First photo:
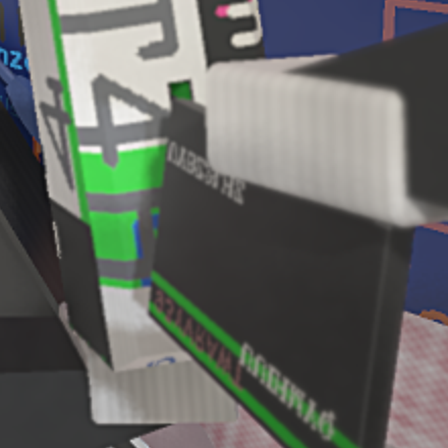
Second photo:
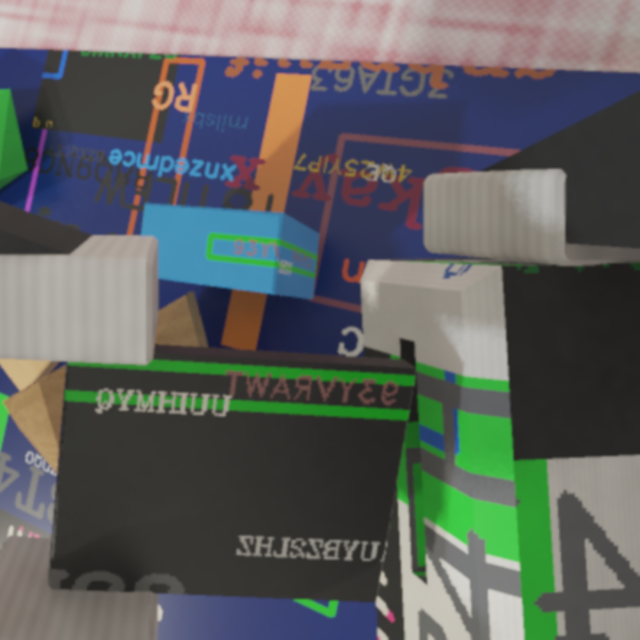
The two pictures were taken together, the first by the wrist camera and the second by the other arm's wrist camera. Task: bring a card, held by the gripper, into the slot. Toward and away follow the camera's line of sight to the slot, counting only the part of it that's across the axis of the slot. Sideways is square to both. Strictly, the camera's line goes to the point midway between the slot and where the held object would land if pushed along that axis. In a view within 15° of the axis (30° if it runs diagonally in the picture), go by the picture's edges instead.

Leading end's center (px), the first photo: (168, 207)
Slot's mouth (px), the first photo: (195, 187)
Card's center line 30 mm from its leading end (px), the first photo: (365, 347)
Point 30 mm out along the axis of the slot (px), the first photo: (385, 276)
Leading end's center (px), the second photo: (391, 482)
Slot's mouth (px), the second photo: (413, 458)
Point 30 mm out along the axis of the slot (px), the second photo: (130, 470)
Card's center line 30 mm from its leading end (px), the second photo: (79, 466)
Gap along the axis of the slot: 5.8 mm
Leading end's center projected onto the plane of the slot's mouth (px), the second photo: (449, 480)
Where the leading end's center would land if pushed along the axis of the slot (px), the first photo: (143, 194)
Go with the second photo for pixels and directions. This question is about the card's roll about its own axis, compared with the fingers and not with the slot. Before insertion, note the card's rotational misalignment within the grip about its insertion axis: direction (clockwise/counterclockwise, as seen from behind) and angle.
Clockwise, 6°
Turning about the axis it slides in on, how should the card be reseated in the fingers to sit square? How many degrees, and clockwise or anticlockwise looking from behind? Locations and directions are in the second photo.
6 degrees anticlockwise
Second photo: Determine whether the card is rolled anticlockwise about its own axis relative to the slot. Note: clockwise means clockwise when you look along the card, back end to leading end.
No
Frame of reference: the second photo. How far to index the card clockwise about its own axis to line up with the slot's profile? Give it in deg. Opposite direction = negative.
-13
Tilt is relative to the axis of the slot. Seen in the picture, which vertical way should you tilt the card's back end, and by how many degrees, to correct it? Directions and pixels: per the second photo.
Down, 5°
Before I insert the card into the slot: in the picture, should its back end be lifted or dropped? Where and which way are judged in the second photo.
Dropped
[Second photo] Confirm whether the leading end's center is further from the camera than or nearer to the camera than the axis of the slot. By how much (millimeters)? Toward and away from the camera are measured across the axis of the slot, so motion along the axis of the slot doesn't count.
Nearer, 5.6 mm
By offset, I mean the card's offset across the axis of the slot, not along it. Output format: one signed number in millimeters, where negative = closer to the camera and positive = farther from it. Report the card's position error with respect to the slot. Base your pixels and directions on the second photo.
-5.6
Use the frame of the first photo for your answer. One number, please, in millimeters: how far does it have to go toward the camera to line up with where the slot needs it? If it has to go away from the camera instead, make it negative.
-5.0 mm
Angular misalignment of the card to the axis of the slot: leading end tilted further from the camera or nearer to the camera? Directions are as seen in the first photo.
Nearer
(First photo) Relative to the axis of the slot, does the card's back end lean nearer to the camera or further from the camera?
Further
